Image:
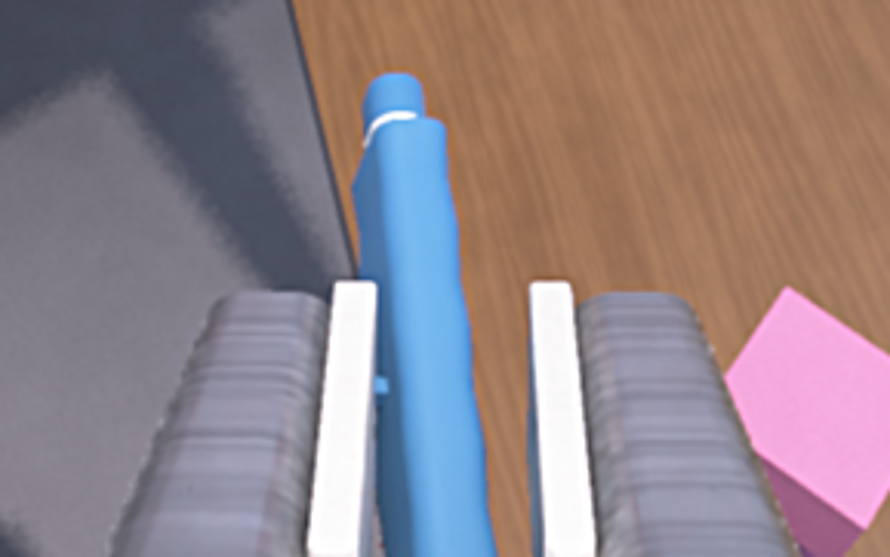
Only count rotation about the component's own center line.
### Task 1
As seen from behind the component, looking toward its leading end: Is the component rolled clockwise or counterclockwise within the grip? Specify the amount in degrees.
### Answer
Clockwise, 15 degrees

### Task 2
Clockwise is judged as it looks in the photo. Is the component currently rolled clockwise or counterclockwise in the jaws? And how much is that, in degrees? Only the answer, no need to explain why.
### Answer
Clockwise, 15 degrees

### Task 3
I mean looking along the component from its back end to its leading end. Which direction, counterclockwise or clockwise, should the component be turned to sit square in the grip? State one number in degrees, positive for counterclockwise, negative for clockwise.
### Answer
15
